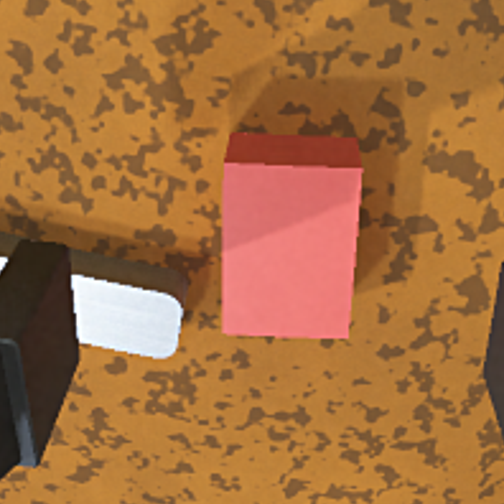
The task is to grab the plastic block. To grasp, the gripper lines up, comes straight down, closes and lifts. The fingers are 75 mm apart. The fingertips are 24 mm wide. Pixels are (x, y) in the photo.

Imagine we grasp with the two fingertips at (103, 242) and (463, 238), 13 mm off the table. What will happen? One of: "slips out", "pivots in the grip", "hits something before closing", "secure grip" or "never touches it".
secure grip
